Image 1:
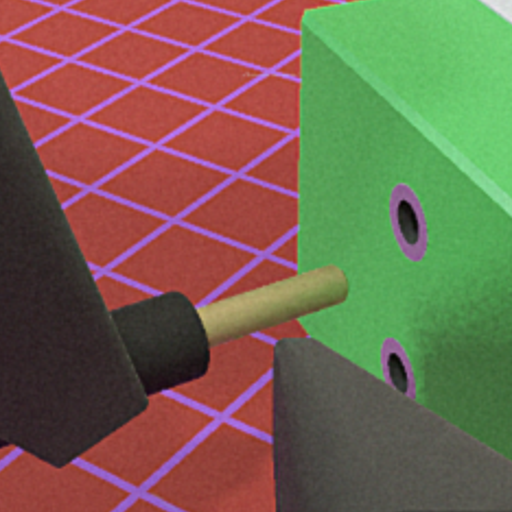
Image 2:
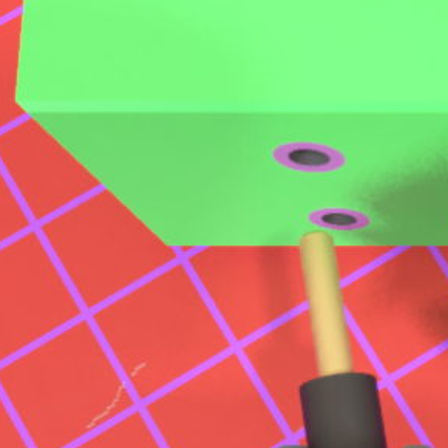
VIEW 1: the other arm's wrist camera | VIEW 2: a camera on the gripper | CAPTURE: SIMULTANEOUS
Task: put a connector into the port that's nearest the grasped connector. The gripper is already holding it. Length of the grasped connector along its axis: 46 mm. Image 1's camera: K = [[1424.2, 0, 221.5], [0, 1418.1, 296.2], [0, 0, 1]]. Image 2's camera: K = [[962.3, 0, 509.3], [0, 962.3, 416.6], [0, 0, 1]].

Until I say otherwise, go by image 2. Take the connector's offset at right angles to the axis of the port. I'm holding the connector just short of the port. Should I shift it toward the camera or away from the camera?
I should shift it toward the camera.
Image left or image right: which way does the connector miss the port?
Image right
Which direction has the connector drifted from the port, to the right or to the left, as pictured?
It has drifted to the right.
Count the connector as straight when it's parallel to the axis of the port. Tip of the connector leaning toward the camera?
No
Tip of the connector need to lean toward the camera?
Yes
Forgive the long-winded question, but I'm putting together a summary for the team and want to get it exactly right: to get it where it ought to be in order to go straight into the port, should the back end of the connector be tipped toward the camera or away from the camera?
Away
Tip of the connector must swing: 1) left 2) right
2
